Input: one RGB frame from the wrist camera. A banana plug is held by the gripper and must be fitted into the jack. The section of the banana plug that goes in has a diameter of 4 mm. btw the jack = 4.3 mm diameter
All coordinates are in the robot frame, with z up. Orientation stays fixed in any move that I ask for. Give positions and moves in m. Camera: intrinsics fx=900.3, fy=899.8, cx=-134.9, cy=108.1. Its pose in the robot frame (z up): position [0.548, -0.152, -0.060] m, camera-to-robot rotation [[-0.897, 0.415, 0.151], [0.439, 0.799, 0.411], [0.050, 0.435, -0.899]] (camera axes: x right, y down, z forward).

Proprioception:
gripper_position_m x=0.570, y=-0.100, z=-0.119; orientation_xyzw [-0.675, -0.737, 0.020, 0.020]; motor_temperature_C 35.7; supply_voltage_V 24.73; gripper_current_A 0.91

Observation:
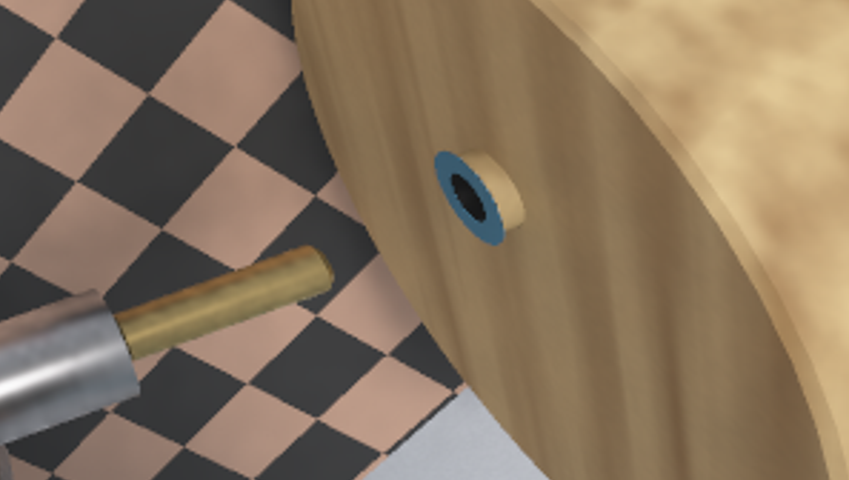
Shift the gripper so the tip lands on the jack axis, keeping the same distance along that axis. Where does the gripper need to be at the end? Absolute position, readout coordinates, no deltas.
x=0.570, y=-0.100, z=-0.120

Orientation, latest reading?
[-0.675, -0.737, 0.020, 0.020]
